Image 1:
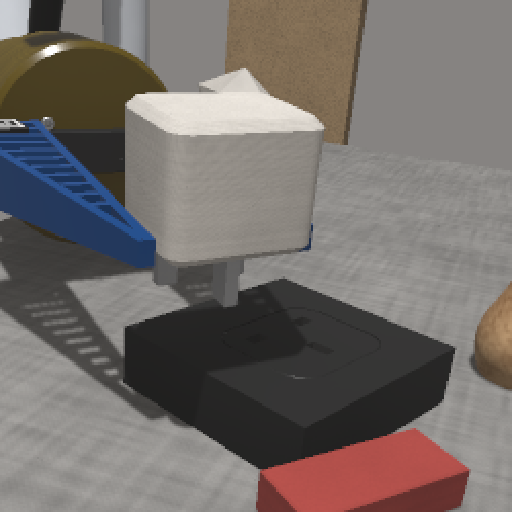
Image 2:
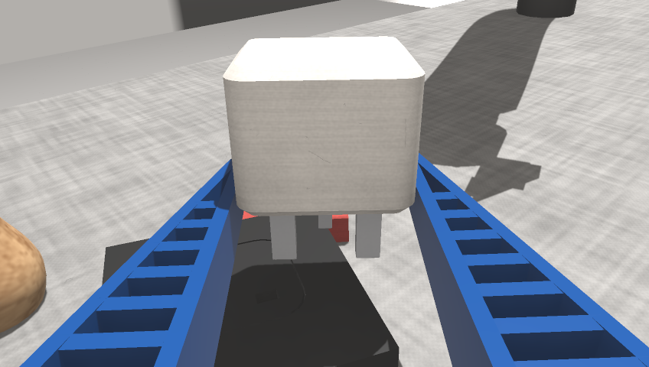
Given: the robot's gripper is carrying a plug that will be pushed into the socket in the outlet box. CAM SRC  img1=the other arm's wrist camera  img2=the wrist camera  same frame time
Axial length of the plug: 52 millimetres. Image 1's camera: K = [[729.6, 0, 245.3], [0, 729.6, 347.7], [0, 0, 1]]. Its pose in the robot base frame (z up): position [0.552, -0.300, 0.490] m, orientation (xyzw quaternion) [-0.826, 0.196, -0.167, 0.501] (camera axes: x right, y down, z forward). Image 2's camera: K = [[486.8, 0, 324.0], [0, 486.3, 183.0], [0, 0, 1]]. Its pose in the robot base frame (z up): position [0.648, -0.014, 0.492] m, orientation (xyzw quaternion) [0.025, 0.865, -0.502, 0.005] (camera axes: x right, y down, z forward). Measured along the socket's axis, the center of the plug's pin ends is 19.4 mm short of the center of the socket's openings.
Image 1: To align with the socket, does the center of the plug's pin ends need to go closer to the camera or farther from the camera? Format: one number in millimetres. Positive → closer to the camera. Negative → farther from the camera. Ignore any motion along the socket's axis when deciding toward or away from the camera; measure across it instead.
-13.9
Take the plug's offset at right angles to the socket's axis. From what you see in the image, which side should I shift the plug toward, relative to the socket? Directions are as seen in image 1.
The right
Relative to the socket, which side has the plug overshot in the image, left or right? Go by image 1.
Left
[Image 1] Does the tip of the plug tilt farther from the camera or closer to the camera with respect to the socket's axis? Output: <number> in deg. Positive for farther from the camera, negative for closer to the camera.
3
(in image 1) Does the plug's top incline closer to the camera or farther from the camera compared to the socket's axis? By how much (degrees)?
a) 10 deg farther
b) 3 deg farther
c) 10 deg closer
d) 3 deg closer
d
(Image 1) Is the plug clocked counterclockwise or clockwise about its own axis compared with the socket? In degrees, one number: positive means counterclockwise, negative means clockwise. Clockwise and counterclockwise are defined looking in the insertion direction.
-17
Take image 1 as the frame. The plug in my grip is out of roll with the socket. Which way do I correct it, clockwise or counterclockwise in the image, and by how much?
Counterclockwise, by 17°.
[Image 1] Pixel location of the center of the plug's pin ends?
[212, 291]
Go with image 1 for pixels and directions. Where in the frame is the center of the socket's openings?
[301, 339]
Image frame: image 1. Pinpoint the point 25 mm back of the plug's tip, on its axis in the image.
[217, 208]
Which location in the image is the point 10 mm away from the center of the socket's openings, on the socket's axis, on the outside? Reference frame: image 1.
[305, 311]
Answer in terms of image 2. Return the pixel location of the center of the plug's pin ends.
[325, 236]
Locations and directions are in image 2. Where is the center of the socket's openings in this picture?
[225, 284]
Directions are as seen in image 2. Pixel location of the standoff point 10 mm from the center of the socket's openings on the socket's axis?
[221, 259]
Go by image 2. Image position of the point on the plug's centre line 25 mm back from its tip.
[324, 155]
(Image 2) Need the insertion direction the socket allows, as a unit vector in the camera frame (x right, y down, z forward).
[0.03, 0.87, 0.50]
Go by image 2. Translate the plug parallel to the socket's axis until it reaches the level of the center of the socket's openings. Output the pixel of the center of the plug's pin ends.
[327, 287]
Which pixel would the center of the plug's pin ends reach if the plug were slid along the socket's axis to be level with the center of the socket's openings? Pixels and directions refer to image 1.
[208, 350]
